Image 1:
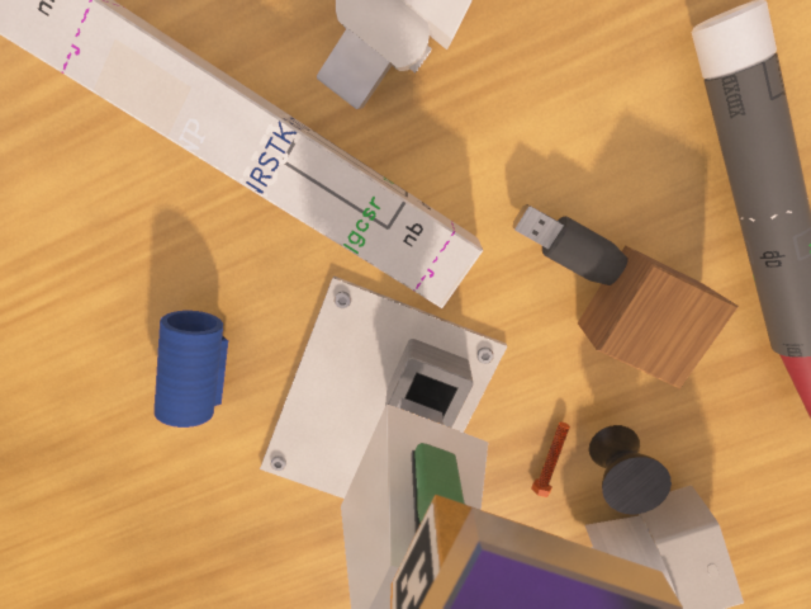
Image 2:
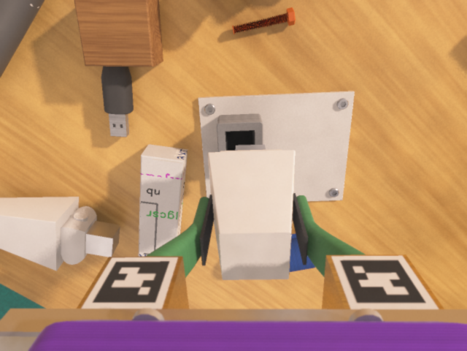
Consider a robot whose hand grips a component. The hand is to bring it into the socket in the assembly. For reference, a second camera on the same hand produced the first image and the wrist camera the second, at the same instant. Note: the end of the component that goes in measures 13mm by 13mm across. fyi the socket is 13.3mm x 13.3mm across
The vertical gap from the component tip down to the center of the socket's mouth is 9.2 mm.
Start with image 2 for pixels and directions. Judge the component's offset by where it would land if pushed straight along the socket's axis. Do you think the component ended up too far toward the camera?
No
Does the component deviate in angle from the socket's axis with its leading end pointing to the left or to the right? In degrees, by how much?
1° right
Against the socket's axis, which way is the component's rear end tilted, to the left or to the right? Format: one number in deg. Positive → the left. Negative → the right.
+1
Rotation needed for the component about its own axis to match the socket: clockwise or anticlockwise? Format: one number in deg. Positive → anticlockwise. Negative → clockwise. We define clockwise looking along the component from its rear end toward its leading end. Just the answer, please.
0
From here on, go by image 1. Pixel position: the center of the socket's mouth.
(428, 398)
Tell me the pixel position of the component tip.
(413, 422)
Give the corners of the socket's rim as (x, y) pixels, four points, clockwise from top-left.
(416, 373), (457, 388), (439, 423), (400, 408)
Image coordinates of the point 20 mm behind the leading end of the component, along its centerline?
(413, 460)
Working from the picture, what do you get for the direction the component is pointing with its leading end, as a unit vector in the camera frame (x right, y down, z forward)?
[0.02, -0.31, 0.95]
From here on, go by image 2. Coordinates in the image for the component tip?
(250, 157)
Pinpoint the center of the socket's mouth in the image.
(240, 144)
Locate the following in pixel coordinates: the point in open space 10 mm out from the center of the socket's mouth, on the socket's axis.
(240, 152)
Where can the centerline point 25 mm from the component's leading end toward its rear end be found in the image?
(251, 182)
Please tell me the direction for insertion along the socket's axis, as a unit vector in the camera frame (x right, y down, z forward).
[0.01, -0.42, 0.91]
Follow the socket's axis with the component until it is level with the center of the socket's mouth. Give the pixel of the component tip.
(249, 150)
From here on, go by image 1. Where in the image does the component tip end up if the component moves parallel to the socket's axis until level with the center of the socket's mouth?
(413, 406)
